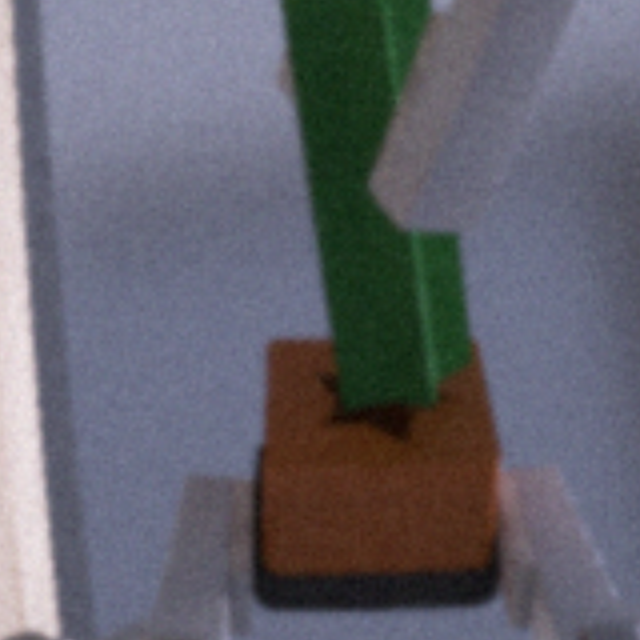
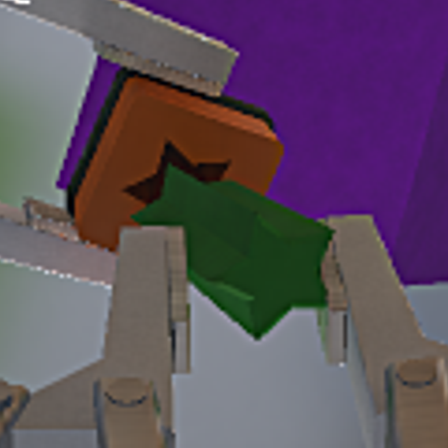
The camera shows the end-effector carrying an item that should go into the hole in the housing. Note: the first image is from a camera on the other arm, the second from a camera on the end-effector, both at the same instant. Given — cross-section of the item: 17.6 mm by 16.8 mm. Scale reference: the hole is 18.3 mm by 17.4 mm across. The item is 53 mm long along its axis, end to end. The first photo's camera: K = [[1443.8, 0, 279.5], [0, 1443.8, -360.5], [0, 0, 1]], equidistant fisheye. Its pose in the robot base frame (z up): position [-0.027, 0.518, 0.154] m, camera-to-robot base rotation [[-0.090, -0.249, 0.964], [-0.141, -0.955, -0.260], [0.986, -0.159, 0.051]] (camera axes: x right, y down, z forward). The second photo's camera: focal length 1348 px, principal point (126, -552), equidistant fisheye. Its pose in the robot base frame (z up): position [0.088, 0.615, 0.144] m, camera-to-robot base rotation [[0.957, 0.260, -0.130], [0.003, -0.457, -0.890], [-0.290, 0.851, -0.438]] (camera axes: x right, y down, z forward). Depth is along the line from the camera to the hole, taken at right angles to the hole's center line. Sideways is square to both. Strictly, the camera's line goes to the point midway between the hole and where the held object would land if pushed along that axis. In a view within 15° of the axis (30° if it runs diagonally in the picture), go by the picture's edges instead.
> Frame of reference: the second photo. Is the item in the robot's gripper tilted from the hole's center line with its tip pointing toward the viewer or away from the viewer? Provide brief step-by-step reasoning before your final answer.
Tip at (185, 212)
50 mm back along its center line: (274, 272)
If it were straight, that would be at (226, 311)
The difference has a component of 17.5 px toward the viewer
At about 6.93 px/mm, that's 17.5 / 6.93 = 2.5 mm
Its back end leans asin(2.5 / 50) = 3° that way, so its tip points away from the viewer
=> Away
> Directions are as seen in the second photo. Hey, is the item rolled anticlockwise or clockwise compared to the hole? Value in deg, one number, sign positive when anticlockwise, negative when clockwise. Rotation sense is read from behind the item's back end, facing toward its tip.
4
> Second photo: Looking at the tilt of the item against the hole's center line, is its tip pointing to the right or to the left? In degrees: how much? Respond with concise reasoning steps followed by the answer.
Tip at (185, 212)
50 mm back along its center line: (274, 272)
If it were straight, that would be at (226, 311)
The difference has a component of 59.4 px to the right
At about 7.93 px/mm, that's 59.4 / 7.93 = 7.5 mm
Its back end leans asin(7.5 / 50) = 9° that way, so its tip points to the left
=> Left, 9°
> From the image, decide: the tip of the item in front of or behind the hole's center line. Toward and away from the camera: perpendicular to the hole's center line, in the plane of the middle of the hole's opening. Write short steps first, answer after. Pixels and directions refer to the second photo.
The second photo: tip at (185, 212), hole at (181, 192)
The first photo: tip at (400, 381), hole at (377, 398)
Let g be the gap along the axis, d the offset away from the second photo's camera, and s the offset to the right in the second photo
s ≈ -0.6 mm
In the second photo it looks 3.5 mm out along the axis: 0.27 g + 0.96 d = 3.5
In the first photo it looks 2.3 mm out along the axis: 0.78 g + 0.46 d + 0.42 s = 2.3
Solving: g = 1.3 mm, d = 3.3 mm
=> Behind
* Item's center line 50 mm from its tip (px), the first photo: (350, 11)
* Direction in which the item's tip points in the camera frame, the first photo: [0.14, 0.99, 0.07]
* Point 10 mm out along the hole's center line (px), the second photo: (187, 207)
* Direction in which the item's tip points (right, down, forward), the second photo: [-0.18, 0.38, 0.91]
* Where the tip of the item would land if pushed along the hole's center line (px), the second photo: (184, 210)
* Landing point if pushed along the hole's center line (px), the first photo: (399, 389)
